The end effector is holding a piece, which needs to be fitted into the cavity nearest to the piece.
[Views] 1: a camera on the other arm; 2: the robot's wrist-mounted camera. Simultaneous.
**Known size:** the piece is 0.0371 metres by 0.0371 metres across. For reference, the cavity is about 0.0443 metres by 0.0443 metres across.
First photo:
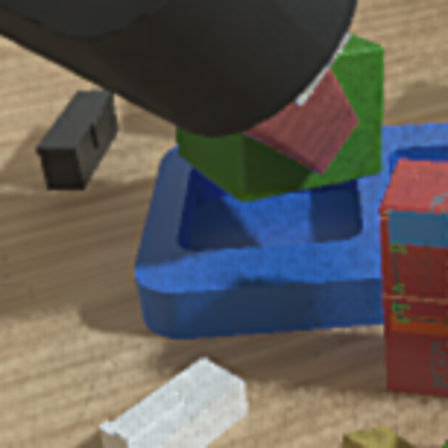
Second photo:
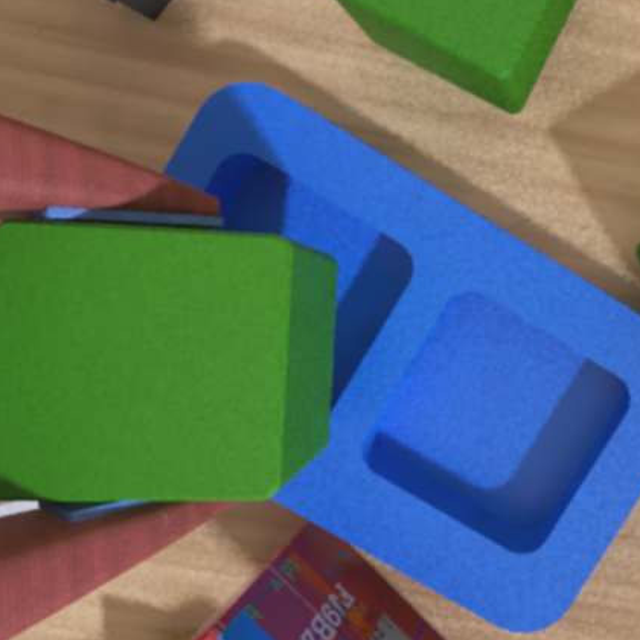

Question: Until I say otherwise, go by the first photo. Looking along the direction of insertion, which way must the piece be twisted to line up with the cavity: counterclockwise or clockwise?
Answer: clockwise
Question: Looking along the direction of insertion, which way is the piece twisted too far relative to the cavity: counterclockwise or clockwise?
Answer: counterclockwise
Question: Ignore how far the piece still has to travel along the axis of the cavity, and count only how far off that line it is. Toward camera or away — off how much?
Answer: 9.4 mm toward the camera.
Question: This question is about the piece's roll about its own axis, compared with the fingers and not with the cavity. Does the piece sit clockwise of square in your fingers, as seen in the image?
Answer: Yes
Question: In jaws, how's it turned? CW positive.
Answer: +7°
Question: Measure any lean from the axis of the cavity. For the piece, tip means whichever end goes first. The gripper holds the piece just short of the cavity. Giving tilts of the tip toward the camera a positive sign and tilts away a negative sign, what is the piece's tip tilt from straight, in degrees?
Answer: +8°
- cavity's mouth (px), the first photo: (272, 197)
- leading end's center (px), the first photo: (277, 164)
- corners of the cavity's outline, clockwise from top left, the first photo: (191, 161), (355, 150), (364, 239), (174, 253)
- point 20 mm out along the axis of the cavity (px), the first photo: (264, 127)
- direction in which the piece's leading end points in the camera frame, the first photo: [-0.02, 0.93, 0.36]
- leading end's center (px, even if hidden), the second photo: (227, 349)
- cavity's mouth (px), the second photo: (274, 293)
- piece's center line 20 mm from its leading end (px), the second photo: (175, 357)
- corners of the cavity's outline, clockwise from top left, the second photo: (232, 141), (424, 258), (315, 439), (124, 328)
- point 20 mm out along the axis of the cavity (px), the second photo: (221, 300)
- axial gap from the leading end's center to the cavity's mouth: 14.5 mm
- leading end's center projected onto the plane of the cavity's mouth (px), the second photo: (265, 338)
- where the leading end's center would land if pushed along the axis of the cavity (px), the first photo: (283, 216)
